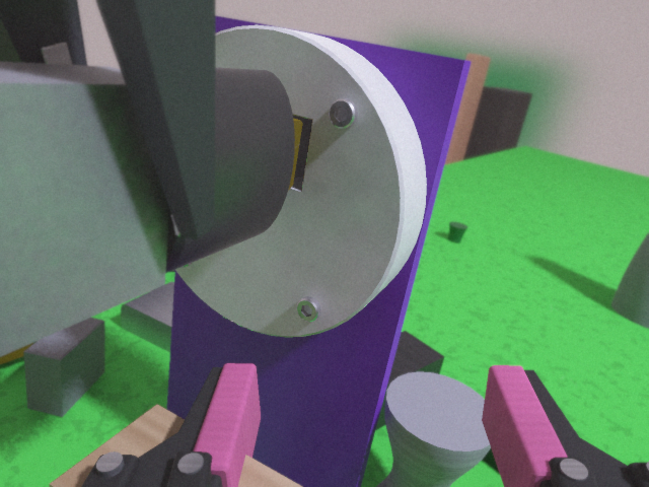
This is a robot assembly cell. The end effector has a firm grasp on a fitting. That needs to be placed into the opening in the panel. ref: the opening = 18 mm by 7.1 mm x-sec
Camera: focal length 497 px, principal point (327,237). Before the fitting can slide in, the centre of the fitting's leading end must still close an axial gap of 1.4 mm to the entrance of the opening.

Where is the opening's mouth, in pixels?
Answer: (294,152)
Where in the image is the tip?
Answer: (288,151)
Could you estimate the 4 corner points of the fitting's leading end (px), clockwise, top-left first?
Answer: (282,117), (302,123), (293,184), (274,178)
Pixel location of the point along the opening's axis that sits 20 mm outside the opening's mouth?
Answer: (247,163)
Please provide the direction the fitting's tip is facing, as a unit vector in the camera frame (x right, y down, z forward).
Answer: [0.48, -0.25, 0.84]
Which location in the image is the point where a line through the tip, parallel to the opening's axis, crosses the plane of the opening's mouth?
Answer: (290,151)
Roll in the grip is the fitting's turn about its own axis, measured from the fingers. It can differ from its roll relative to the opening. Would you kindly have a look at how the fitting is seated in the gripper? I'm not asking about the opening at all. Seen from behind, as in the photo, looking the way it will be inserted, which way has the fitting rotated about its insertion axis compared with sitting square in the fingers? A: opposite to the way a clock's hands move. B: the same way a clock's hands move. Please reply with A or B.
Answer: B
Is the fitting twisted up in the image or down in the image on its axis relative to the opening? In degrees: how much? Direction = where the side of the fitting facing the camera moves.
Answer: Down, 1°
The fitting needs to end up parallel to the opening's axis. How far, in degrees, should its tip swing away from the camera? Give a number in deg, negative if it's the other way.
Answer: 1
